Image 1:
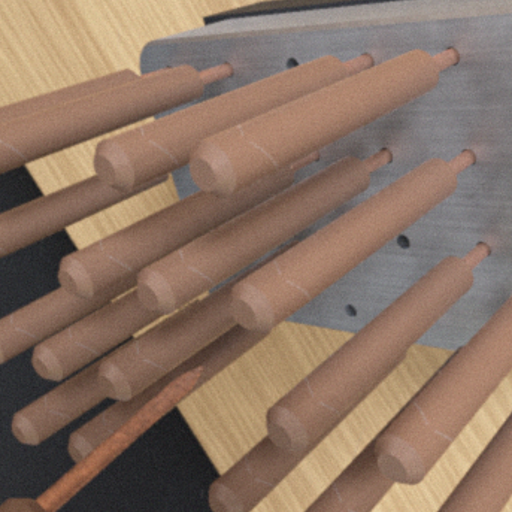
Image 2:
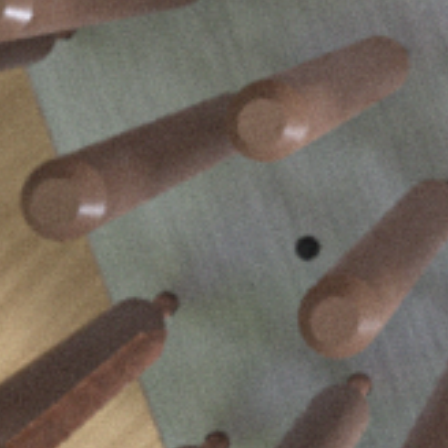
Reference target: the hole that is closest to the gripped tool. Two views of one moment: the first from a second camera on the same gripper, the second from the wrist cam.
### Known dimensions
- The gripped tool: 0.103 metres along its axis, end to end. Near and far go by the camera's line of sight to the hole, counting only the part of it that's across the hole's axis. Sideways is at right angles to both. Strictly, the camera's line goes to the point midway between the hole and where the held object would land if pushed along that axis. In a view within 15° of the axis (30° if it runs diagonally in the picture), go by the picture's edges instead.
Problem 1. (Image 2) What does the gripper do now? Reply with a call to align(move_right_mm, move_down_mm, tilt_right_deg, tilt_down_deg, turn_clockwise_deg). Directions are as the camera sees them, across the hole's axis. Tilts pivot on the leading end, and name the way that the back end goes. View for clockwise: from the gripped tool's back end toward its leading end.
align(-0.5, 5.4, 3, -4, 0)
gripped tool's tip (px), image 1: [203, 366]
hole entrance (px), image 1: [403, 241]
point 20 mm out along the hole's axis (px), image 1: [358, 276]
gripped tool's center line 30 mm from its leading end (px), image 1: [82, 472]
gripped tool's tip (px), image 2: [166, 330]
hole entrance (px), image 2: [307, 248]
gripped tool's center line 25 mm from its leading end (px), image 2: [64, 418]
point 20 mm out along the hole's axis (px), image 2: [272, 278]
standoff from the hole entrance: 65.8 mm
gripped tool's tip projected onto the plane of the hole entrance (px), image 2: [311, 215]
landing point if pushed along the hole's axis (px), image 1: [386, 232]
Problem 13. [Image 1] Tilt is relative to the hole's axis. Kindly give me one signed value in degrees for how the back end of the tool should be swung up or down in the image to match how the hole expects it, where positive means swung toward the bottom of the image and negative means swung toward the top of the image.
-5°
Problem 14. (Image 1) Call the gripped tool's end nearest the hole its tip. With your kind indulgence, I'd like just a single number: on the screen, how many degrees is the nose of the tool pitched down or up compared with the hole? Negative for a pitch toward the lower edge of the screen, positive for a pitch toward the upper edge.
+5°
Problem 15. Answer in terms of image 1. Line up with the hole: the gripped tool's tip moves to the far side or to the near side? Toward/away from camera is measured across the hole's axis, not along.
near side
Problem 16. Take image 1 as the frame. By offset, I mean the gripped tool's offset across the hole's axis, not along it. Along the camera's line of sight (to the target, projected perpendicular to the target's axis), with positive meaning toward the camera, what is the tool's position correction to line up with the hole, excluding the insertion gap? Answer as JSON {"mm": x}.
{"mm": 2.7}
